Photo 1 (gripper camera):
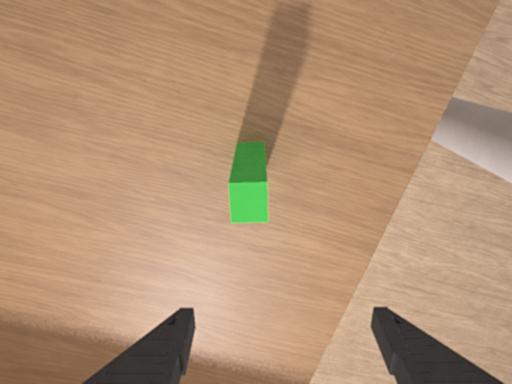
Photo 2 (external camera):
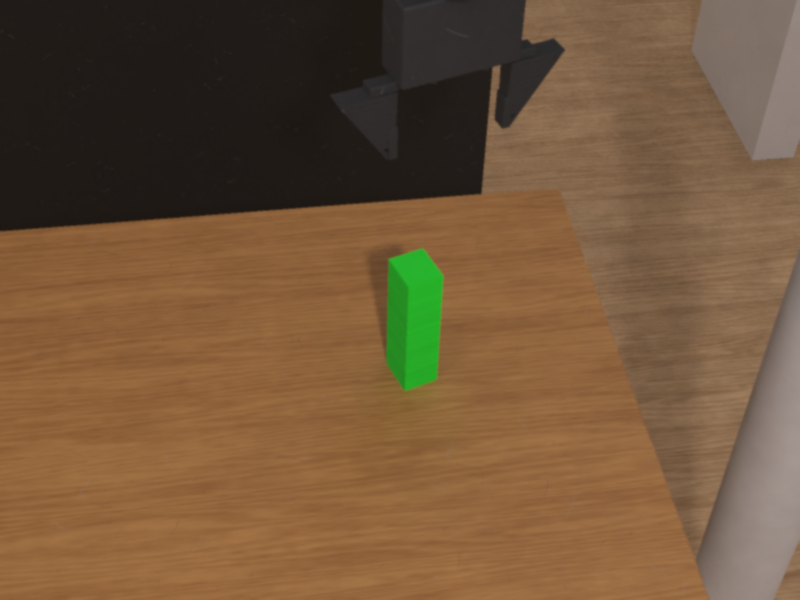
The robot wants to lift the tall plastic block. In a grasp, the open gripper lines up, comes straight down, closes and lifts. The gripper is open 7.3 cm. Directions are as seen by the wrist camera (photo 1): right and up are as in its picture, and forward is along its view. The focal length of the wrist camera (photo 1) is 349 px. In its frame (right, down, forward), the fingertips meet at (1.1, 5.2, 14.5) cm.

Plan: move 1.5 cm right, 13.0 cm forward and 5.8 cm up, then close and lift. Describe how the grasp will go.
A finger hits the tall plastic block on the way in.

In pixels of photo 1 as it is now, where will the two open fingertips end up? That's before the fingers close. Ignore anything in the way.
(243, 184) and (336, 184)

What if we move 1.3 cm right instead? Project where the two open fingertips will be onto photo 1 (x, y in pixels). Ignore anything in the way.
(226, 317) and (403, 316)

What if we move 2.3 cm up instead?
(195, 262) and (371, 261)

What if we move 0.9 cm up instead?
(195, 296) and (371, 295)
